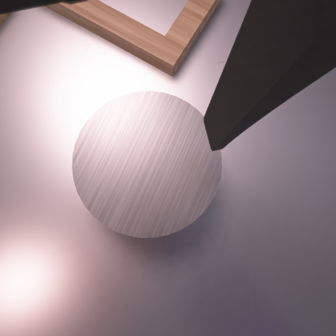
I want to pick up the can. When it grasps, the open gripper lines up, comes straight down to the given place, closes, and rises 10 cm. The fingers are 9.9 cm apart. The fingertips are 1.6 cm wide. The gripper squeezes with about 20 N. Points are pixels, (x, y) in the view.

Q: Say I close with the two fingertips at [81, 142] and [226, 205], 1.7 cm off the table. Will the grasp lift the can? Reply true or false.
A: true
